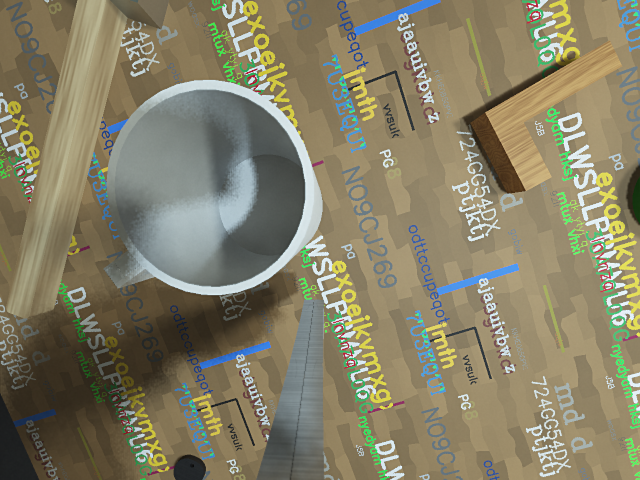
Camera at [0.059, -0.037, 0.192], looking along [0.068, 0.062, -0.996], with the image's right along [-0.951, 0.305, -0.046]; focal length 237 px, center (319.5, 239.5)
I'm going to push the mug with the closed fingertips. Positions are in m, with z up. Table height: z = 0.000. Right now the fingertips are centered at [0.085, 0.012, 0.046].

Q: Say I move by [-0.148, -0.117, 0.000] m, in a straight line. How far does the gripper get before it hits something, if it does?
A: All the way

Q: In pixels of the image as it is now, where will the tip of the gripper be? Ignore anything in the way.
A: [501, 39]

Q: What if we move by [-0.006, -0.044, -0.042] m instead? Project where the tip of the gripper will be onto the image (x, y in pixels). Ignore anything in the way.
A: [308, 235]

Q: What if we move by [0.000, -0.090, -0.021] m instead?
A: [277, 178]

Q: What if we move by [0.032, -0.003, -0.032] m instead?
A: [277, 301]

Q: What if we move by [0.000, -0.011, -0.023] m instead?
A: [312, 283]

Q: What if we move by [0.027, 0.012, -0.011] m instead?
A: [283, 329]

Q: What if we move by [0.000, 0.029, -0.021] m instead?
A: [328, 335]

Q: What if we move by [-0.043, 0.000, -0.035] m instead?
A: [371, 276]

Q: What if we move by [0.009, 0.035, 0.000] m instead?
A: [317, 364]
